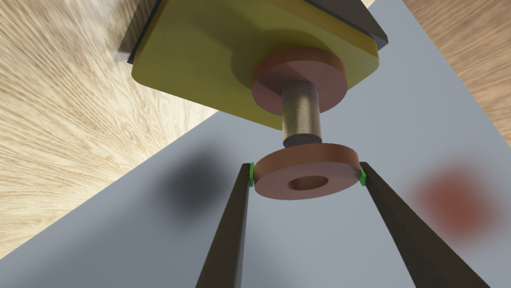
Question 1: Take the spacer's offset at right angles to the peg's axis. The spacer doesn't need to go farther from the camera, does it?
No, it doesn't.

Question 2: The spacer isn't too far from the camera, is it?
Yes, it is.

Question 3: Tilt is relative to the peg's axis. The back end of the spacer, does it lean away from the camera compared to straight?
Yes

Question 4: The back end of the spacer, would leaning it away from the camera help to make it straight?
No

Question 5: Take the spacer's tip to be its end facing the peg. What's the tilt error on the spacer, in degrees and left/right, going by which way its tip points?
5° left
